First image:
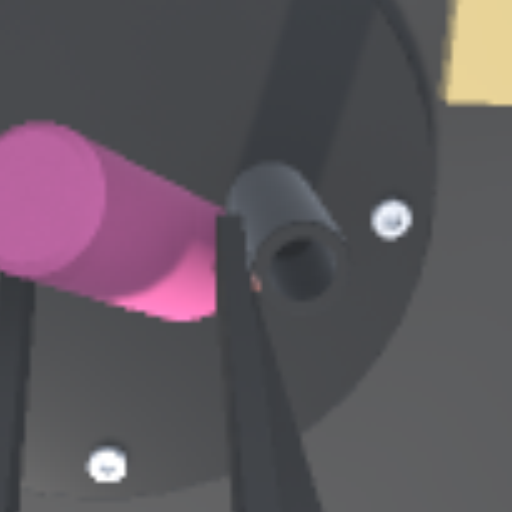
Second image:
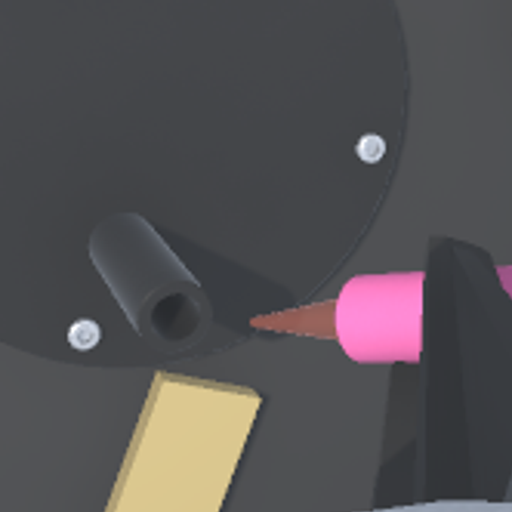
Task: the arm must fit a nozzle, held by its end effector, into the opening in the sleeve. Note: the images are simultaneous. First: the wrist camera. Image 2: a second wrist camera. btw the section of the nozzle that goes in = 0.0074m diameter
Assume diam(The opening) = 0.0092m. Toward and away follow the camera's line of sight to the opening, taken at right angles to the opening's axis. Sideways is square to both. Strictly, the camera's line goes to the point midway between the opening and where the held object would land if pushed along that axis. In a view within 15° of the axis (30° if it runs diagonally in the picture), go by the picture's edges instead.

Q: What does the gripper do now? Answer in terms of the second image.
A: Tilt the nozzle's tail end 29° left and 16° down in the image, pivoting on its leading end. Move the nozzle 0.0071 m left and 0.0069 m down in the image. Then push it straight in.
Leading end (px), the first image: [255, 285]
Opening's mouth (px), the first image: [302, 269]
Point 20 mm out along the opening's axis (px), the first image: [324, 313]
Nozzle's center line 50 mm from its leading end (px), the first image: [67, 213]
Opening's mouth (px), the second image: [175, 317]
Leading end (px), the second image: [253, 322]
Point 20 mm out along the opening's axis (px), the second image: [209, 363]
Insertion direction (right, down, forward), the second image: [-0.44, -0.27, 0.86]
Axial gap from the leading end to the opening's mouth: 0.0225 m
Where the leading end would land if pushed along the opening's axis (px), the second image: [212, 275]
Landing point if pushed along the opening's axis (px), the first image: [239, 239]
